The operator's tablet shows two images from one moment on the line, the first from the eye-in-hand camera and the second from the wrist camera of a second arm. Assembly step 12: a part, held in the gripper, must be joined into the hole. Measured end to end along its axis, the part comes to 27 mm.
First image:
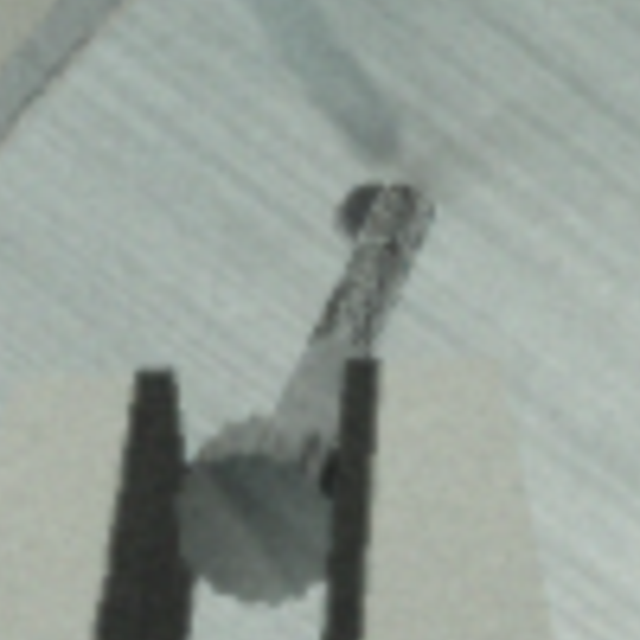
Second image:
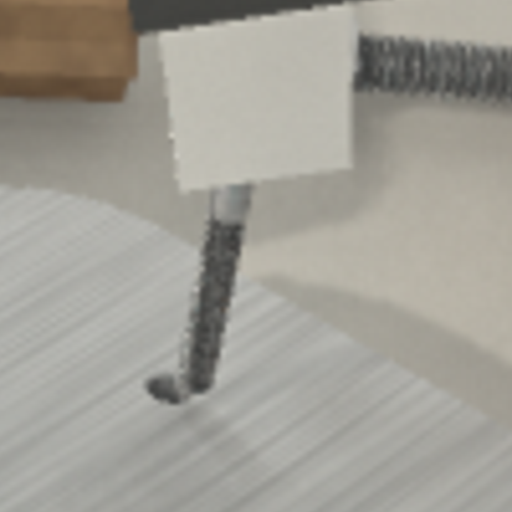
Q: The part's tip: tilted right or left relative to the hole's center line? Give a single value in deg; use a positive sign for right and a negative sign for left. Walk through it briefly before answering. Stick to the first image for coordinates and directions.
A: Tip at x=406, y=208
20 mm back along its center line: x=300, y=432
If it were straight, that would be at x=380, y=424
The difference has a component of 78.0 px left
At about 23.35 px/mm, that's 78.0 / 23.35 = 3.3 mm
Its back end leans asin(3.3 / 20) = 9° that way, so its tip points right
=> 9
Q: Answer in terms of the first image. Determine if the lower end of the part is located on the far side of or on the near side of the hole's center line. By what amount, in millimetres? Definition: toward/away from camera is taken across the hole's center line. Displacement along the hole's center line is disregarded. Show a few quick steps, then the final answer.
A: The first image: tip at x=406, y=208, hole at x=372, y=217
The second image: tip at x=193, y=385, hole at x=170, y=387
Let g be the gap along the axis, d the offset away from the first image's camera, and s the offset to the right in the first image
s ≈ 1.6 mm
In the first image it looks -0.6 mm out along the axis: 0.45 g + 0.89 d - 0.01 s = -0.6
In the second image it looks 0.5 mm out along the axis: 0.79 g - 0.04 d - 0.61 s = 0.5
Solving: g = 1.8 mm, d = -1.6 mm
=> Near side, 1.6 mm
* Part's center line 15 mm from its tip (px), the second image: x=228, y=207
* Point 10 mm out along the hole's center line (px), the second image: x=197, y=283
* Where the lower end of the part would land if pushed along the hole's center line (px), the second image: x=189, y=403
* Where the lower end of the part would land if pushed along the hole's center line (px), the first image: x=408, y=191
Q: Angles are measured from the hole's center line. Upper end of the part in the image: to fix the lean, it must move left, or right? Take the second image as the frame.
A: right
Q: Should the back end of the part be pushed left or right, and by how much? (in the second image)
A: Right, 3°
